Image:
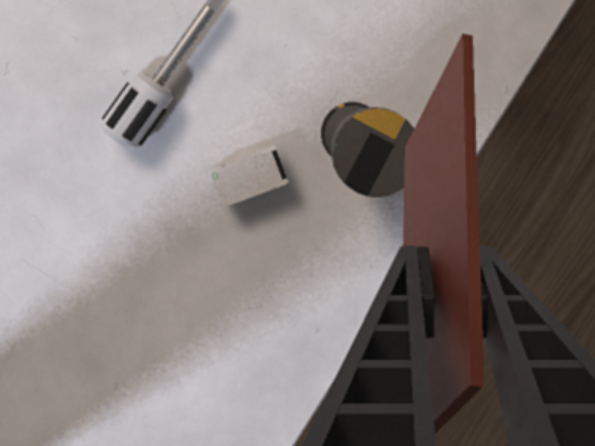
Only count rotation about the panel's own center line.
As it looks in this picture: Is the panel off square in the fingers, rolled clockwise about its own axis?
Yes

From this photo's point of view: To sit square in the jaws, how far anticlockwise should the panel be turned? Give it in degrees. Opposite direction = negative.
17

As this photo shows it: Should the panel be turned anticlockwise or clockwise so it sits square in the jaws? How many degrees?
17 degrees anticlockwise

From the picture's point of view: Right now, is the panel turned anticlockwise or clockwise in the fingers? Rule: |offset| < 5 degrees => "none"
Clockwise
